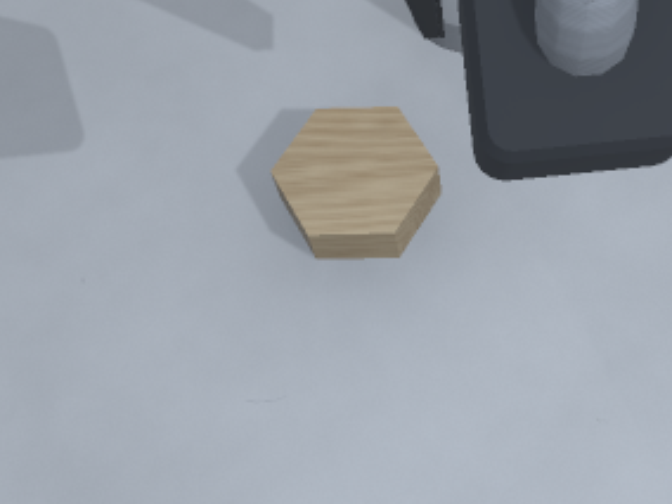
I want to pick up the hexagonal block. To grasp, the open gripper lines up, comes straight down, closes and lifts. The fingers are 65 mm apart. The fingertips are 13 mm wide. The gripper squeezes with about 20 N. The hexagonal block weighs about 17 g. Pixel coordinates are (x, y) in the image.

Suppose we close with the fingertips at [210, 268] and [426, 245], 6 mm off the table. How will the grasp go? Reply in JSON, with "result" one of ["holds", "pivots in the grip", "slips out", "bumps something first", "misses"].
{"result": "slips out"}
